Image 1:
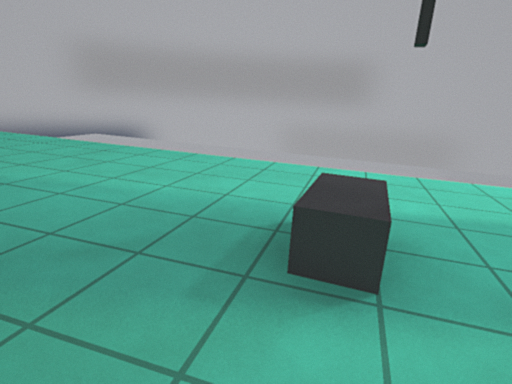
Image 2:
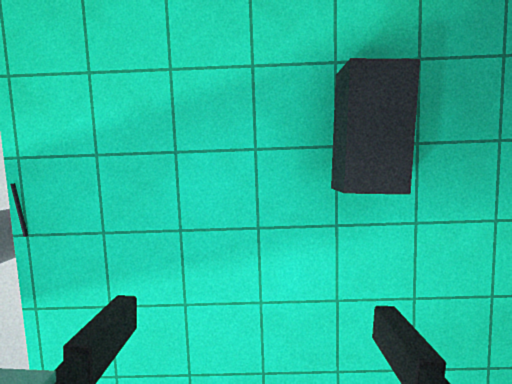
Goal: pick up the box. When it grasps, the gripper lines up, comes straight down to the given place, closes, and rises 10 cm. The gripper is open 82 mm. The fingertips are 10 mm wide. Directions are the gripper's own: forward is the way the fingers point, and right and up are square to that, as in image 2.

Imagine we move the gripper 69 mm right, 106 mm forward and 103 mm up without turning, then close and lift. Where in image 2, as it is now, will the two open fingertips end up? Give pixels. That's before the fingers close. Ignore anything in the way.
(305, 88) and (429, 92)

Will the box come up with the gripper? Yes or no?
Yes

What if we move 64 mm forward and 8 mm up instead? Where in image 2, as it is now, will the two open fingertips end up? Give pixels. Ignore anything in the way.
(184, 240) and (330, 246)

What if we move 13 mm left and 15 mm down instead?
(101, 350) and (331, 359)

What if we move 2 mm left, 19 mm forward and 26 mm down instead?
(151, 348) and (345, 356)

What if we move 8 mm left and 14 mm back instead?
(93, 334) and (363, 345)
